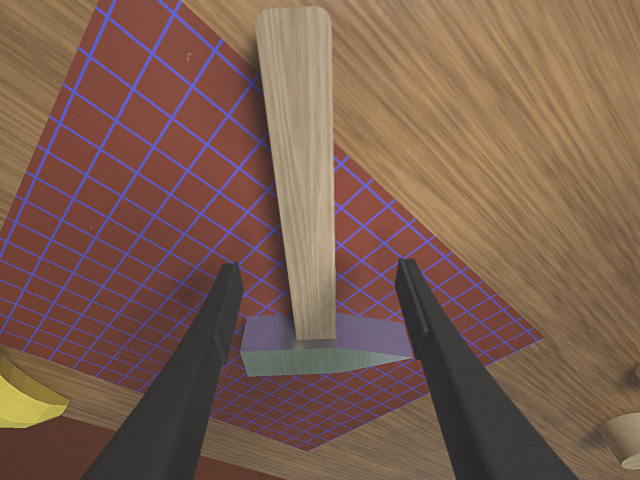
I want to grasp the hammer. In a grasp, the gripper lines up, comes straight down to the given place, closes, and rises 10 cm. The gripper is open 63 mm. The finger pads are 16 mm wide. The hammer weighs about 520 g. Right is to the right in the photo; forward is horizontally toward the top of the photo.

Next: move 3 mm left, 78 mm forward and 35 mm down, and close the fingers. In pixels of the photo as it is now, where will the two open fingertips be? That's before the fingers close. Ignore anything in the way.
(219, 40) and (399, 36)

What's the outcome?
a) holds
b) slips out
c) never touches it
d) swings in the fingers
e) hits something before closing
d

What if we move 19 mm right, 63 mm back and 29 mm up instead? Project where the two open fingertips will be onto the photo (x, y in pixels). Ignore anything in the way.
(291, 421) and (431, 417)

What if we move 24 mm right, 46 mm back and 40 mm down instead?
(304, 285) and (411, 283)

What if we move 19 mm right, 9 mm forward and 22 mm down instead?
(289, 227) and (430, 223)

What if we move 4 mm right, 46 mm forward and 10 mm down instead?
(239, 158) and (421, 154)

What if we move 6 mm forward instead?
(238, 263) and (397, 259)

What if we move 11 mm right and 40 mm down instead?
(277, 221) and (401, 218)
